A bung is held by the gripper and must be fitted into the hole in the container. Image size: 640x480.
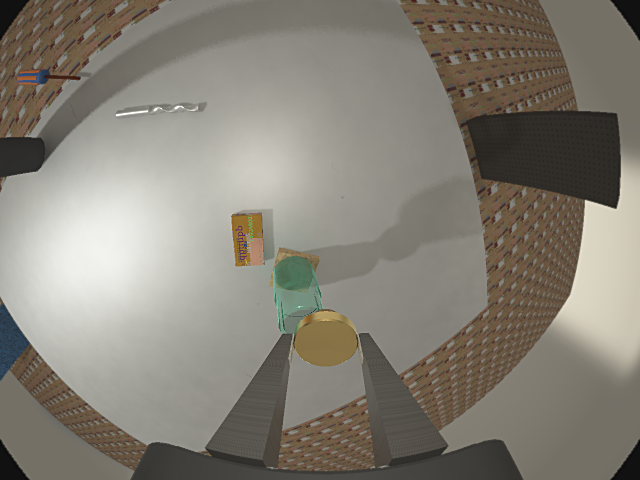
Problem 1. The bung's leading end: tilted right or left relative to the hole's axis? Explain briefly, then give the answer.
Leading end at (325, 321)
20 mm back along its center line: (325, 339)
If it were straight, that would be at (331, 342)
The difference has a component of 5.2 px left
At about 1.53 px/mm, that's 5.2 / 1.53 = 3.4 mm
Its back end leans asin(3.4 / 20) = 10° that way, so its leading end points right
So: Right
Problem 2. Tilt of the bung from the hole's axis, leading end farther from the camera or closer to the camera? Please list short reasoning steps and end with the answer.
Leading end at (325, 321)
20 mm back along its center line: (325, 339)
If it were straight, that would be at (331, 342)
The difference has a component of 3.9 px closer to the camera
At about 0.93 px/mm, that's 3.9 / 0.93 = 4.2 mm
Its back end leans asin(4.2 / 20) = 12° that way, so its leading end points farther from the camera
So: Farther
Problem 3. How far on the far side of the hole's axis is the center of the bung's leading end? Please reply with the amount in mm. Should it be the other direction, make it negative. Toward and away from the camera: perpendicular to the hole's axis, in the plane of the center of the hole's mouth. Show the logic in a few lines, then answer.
Leading end at (325, 321), hole at (302, 324)
Gap along the axis ≈ 7.7 mm
Pushed straight in, it lands at (323, 314)
Its miss has a component of 4.9 px closer to the camera
Scale that way ≈ 0.92 px/mm
Offset = 4.9 / 0.92 = 5.3 mm
So: -5.3
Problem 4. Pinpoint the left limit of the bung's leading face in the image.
(310, 323)
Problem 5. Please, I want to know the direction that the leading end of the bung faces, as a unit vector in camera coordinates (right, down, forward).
[0.01, -0.26, 0.97]
